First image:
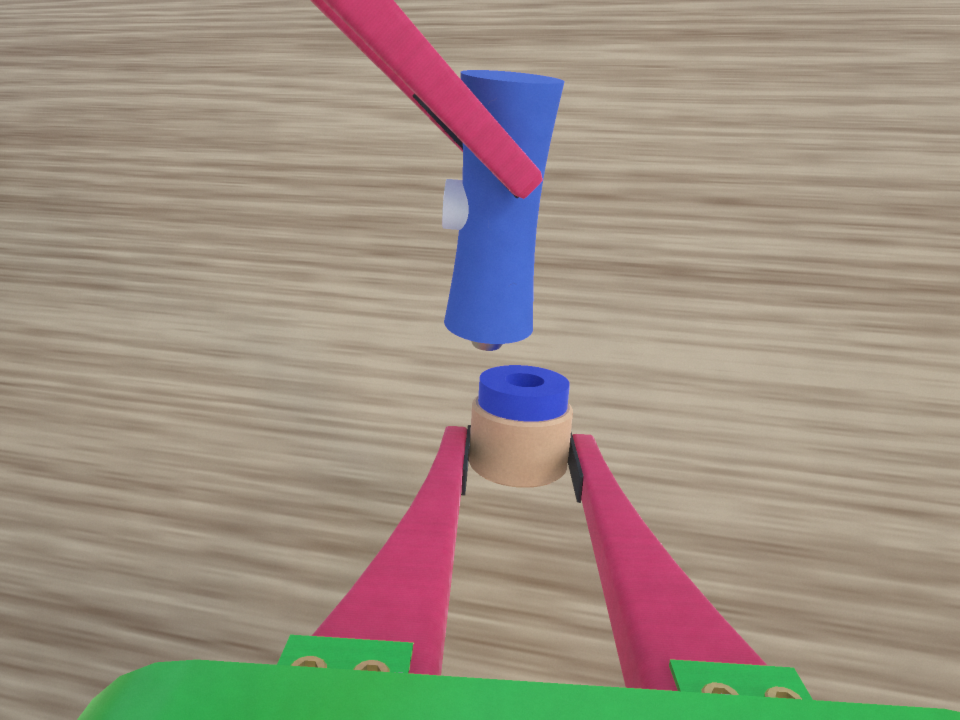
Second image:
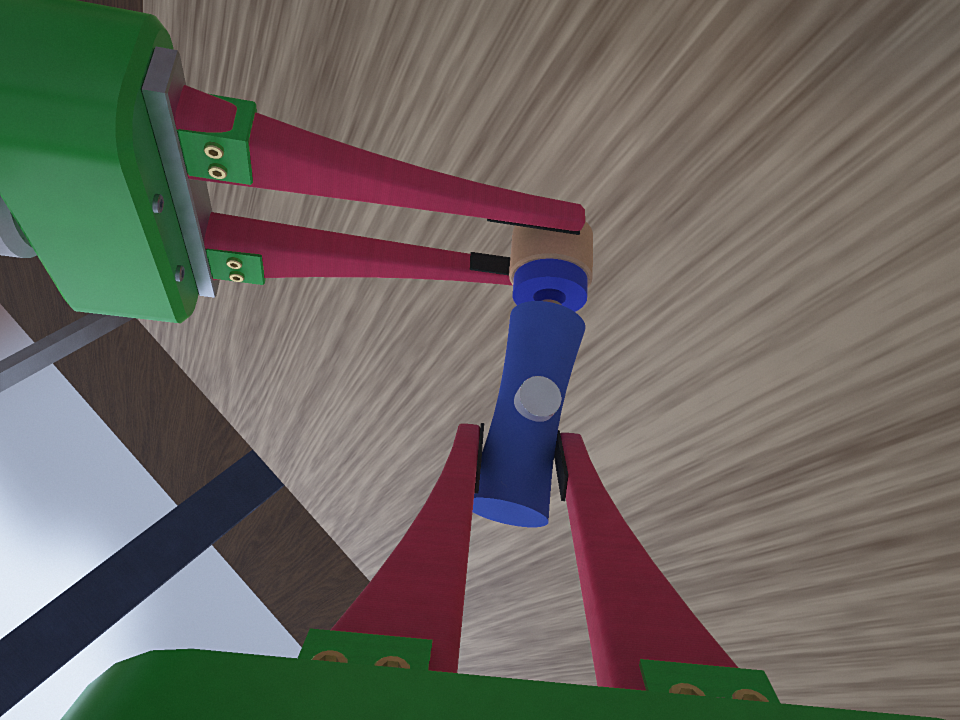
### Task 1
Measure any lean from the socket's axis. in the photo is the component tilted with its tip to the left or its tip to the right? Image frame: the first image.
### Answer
left
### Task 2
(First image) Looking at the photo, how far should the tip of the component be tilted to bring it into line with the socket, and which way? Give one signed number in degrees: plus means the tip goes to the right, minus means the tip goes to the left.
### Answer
2.0°
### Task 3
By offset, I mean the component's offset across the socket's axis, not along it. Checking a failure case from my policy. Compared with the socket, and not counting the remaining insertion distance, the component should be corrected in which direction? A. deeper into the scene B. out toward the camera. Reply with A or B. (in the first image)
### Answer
A
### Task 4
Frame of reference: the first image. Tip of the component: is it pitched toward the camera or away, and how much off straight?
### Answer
Away, 8.1°
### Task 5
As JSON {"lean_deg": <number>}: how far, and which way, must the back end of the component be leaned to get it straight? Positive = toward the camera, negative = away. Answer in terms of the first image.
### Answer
{"lean_deg": -8.1}
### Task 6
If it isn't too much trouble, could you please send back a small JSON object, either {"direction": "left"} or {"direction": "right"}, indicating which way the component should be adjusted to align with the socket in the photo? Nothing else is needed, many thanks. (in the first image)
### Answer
{"direction": "right"}
